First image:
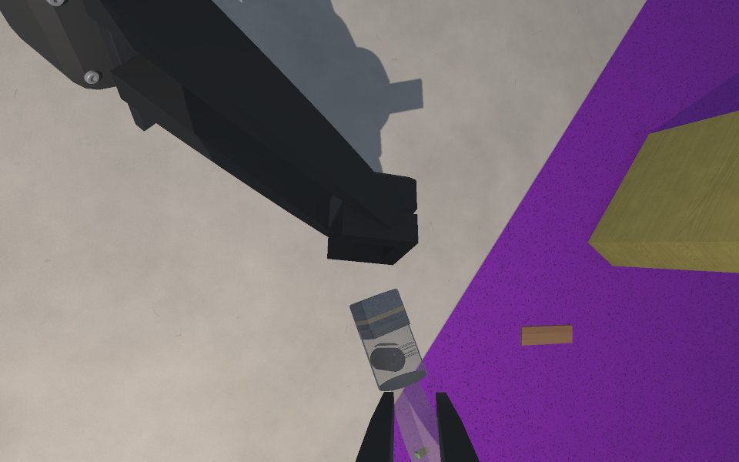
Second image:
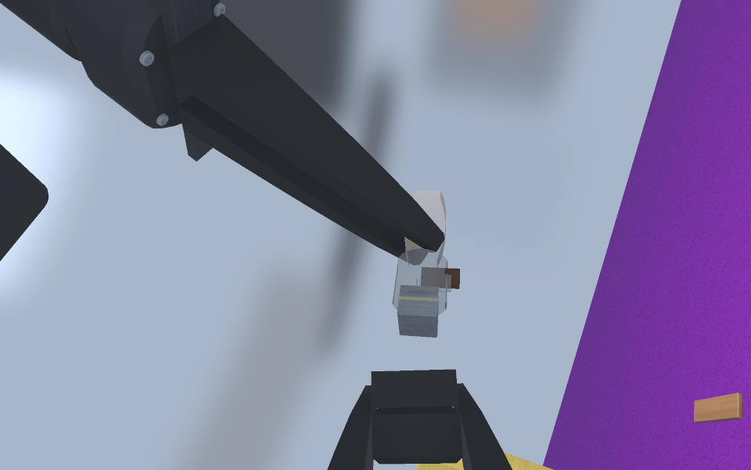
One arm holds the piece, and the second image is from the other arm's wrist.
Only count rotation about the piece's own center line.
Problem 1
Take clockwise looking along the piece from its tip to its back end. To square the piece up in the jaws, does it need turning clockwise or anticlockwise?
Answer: Clockwise
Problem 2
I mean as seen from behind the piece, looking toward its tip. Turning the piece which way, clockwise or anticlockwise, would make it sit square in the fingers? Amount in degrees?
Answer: Anticlockwise, 26 degrees
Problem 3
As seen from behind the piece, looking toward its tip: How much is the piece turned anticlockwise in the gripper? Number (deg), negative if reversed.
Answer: -26
